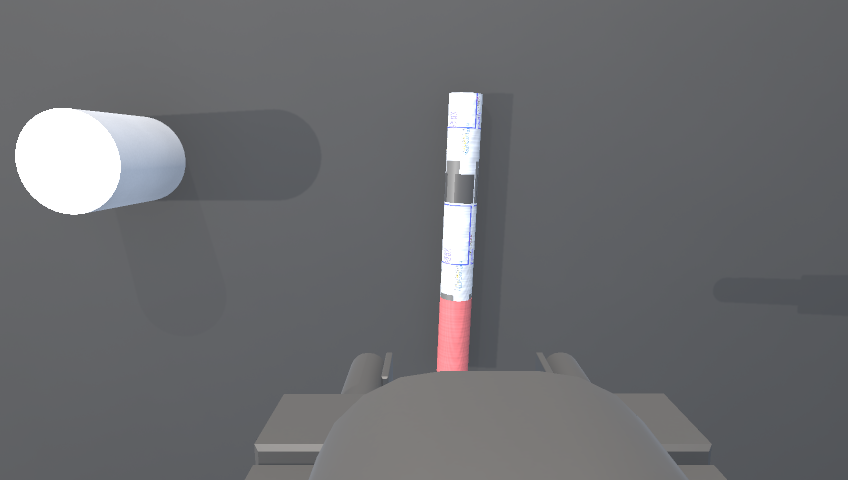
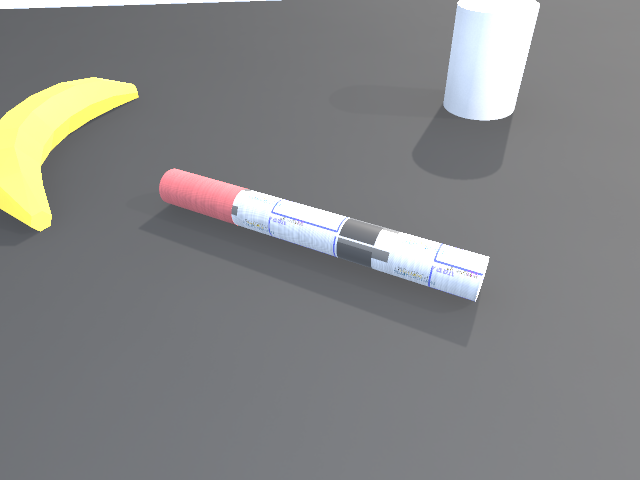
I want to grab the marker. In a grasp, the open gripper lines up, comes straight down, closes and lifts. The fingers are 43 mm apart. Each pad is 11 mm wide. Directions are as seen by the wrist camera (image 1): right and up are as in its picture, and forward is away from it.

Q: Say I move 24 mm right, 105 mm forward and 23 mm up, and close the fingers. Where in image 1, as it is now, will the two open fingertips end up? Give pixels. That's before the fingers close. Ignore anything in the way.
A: (453, 271) and (539, 271)

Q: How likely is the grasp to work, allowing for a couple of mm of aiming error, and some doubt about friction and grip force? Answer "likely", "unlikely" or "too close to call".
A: unlikely

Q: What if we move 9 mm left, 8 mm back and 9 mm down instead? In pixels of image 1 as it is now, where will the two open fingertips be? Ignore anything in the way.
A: (360, 408) and (509, 407)

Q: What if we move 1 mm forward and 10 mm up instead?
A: (393, 337) and (534, 337)

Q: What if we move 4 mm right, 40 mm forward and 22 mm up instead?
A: (410, 286) and (524, 285)

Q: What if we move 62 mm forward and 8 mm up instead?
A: (401, 315) and (504, 314)

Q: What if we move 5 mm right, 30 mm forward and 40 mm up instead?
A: (412, 239) and (532, 239)

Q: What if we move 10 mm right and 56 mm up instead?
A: (425, 185) and (567, 184)

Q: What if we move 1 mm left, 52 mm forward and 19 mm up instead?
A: (397, 290) and (504, 290)
